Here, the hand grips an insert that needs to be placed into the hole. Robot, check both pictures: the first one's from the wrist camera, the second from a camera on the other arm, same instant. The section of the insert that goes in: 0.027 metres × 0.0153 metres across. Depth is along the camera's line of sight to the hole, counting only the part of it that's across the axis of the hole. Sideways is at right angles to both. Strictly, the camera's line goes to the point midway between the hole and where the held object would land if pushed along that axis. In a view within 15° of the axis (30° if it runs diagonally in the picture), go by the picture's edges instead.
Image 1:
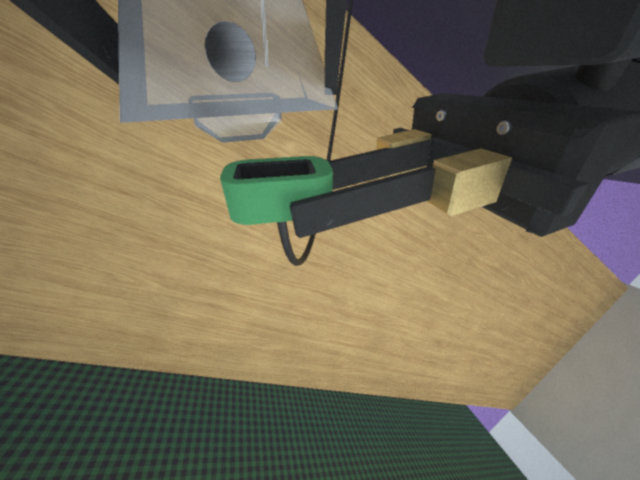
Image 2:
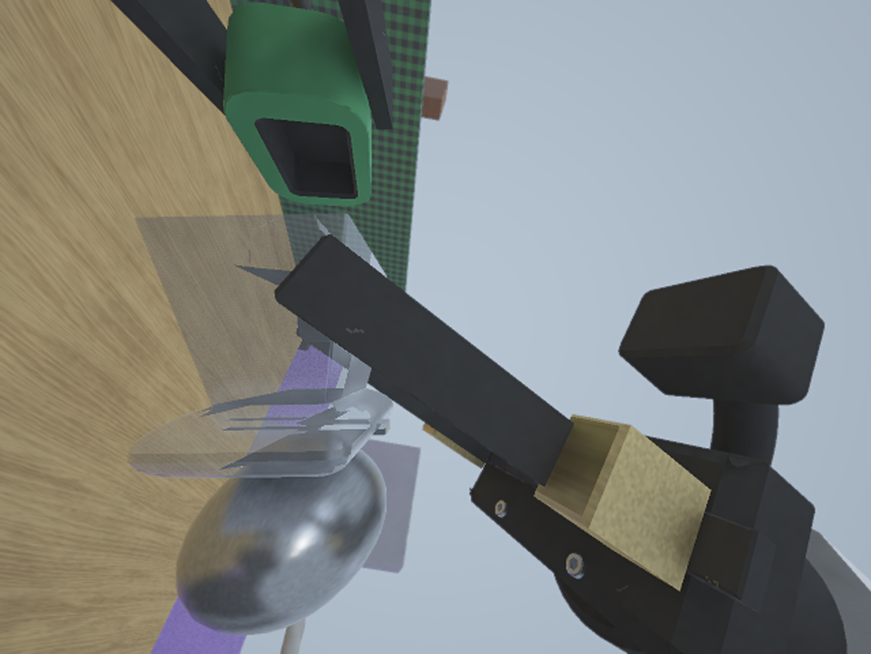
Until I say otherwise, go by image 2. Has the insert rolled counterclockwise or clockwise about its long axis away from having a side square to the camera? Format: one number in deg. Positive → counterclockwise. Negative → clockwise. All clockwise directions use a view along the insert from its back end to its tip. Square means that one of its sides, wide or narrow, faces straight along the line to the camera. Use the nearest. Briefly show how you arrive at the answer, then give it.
Across its tip, its midline runs from (292, 228) to (325, 227)
Square to the camera, that would run from (291, 225) to (325, 229)
So it's rolled about 22° counterclockwise
=> 22

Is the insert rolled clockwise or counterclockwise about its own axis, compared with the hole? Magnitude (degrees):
Counterclockwise, 10 deg

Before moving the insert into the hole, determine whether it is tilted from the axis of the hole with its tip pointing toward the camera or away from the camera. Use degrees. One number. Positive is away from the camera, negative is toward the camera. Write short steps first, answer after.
Tip at (309, 227)
50 mm back along its center line: (304, 429)
If it were straight, that would be at (304, 429)
The difference has a component of 0.0 px away from the camera
At about 0.78 px/mm, that's 0.0 / 0.78 = 0.0 mm
Its back end leans asin(0.0 / 50) = 0° that way
=> 0

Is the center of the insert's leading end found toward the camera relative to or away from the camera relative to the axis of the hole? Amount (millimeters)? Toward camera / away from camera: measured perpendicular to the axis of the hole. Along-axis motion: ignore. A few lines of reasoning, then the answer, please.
Image 2: tip at (309, 227), hole at (315, 166)
Image 1: tip at (242, 138), hole at (275, 168)
Let g be the gap along the axis, d the offset away from image 2's camera, and s the offset to the right in image 2
s ≈ -1.2 mm
In image 2 it looks 14.4 mm out along the axis: 0.86 g + 0.5 d = 14.4
In image 1 it looks -10.2 mm across the axis (right is positive): -0.98 d - 0.21 s = -10.2
Solving: g = 10.5 mm, d = 10.7 mm
=> Away, 10.7 mm

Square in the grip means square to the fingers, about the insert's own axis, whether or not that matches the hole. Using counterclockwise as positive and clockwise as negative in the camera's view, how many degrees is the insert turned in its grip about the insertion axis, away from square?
+20°

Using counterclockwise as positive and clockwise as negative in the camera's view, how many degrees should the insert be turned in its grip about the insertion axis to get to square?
-20°
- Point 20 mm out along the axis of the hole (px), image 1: (268, 108)
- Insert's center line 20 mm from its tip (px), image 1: (229, 69)
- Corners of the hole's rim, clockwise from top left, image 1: (239, 163), (308, 159), (314, 173), (235, 178)
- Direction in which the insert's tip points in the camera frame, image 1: [0.01, 0.81, 0.59]
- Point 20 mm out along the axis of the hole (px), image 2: (313, 251)
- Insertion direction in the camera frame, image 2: [-0.02, -0.99, 0.10]
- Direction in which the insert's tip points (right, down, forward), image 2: [-0.02, -0.99, 0.10]
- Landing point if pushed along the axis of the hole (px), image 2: (309, 188)
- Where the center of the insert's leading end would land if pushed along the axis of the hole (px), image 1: (247, 167)

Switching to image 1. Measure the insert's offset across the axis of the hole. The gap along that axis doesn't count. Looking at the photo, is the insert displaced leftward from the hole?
Yes

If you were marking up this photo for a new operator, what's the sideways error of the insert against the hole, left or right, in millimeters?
Left, 10.0 mm
